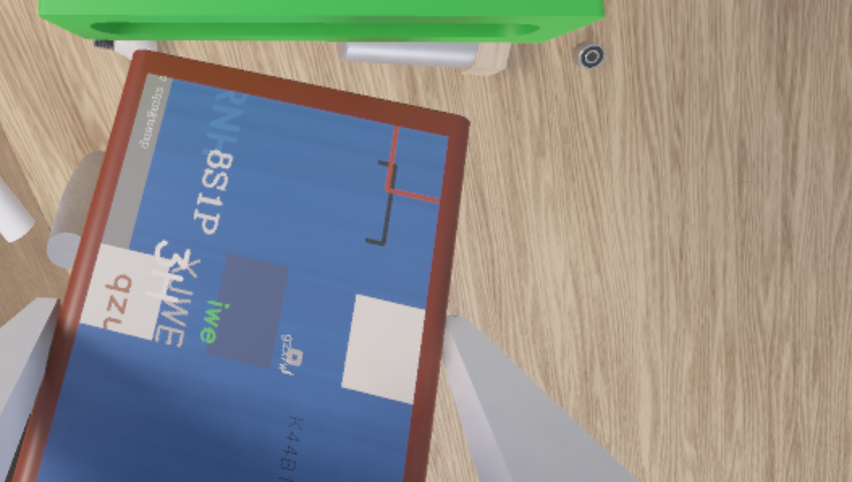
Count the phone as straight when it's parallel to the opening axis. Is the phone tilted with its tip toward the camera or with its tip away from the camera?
It's tilted 11° with its tip away from the camera.
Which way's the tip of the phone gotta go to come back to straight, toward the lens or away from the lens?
Toward
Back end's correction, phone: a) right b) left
a
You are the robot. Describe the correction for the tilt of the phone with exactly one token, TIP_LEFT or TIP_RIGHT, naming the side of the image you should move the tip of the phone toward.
TIP_LEFT
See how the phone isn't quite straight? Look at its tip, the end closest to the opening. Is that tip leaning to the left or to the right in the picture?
Right
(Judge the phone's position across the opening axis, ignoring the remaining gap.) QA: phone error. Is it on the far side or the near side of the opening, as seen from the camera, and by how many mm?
Far side, 27 mm
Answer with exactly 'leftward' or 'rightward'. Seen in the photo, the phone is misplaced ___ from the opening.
leftward
